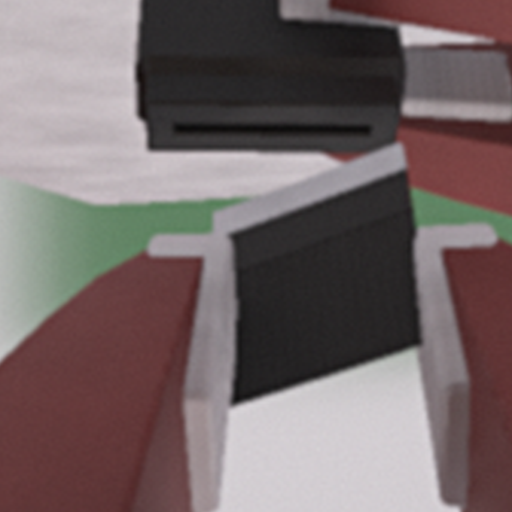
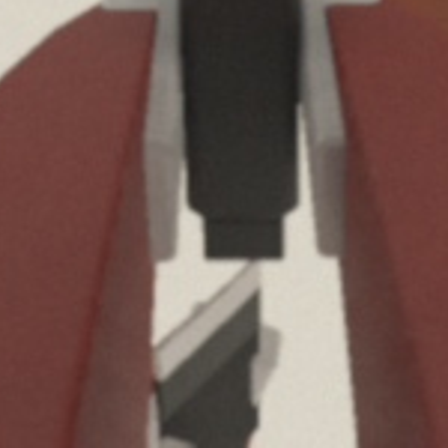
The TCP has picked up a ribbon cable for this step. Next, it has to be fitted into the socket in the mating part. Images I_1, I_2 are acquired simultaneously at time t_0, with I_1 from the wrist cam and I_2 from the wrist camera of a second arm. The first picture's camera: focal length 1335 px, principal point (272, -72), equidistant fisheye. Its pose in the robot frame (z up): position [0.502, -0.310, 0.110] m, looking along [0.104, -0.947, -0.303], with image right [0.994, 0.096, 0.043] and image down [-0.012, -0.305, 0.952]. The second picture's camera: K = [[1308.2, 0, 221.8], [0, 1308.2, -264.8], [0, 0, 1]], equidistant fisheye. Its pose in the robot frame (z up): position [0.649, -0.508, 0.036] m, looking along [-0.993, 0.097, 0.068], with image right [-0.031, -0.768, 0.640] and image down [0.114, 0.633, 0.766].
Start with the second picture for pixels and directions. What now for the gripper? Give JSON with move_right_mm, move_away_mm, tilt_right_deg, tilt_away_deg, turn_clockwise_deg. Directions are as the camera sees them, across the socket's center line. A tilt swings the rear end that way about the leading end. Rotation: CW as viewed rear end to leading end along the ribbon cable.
{"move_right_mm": 4.4, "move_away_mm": 2.9, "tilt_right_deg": 1, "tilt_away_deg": 0, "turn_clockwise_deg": 28}
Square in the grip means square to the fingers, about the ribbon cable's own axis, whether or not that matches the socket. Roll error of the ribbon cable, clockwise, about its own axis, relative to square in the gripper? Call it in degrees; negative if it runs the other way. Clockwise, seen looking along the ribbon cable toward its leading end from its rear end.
-23
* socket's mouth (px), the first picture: (272, 130)
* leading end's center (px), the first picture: (306, 181)
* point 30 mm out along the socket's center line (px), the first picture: (283, 328)
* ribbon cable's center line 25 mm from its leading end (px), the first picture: (322, 360)
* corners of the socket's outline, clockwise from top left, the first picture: (174, 124), (370, 126), (369, 135), (174, 133)
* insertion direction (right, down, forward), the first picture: [-0.04, -0.56, 0.83]
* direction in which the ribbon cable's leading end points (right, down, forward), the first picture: [-0.04, -0.54, 0.84]
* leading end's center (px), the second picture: (210, 301)
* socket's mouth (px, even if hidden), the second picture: (247, 191)
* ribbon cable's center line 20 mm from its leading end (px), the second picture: (212, 433)
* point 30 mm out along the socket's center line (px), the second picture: (251, 400)
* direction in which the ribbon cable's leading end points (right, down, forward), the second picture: [-0.01, -0.99, -0.17]
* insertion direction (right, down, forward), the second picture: [-0.03, -0.99, -0.17]
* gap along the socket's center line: 13 mm
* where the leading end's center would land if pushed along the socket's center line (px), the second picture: (207, 205)
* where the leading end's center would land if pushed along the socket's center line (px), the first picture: (300, 103)
